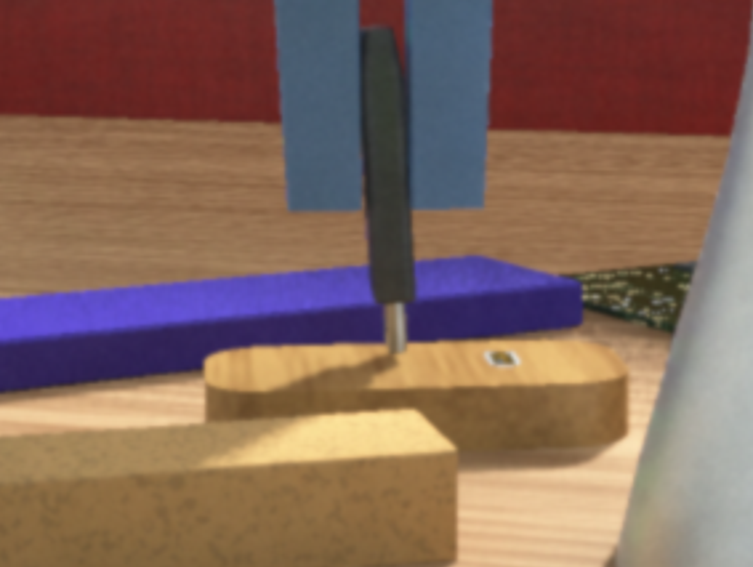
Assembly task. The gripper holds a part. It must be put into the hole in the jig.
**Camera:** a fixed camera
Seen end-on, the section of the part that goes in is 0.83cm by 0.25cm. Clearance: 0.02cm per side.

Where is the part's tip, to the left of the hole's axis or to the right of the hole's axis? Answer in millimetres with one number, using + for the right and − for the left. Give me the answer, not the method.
-13.9
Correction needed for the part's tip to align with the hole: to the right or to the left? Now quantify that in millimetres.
right, 13.9 mm
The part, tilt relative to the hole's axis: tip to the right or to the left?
right
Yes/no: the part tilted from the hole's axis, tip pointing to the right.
yes
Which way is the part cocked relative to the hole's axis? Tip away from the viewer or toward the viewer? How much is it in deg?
away, 1 deg
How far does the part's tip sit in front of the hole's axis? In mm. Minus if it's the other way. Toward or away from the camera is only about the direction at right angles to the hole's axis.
-1.0
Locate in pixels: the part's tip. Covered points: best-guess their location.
[396, 348]
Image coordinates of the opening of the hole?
[502, 358]
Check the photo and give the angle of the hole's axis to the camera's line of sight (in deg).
78 deg
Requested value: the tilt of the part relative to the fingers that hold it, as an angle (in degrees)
3 deg
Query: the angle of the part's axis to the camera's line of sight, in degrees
78 deg
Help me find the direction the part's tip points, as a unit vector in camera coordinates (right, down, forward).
[0.05, 0.98, 0.18]
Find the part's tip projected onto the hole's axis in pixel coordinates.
[502, 348]
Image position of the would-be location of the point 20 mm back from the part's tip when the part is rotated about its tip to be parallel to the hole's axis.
[395, 197]
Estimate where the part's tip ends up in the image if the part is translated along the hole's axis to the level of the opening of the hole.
[396, 357]
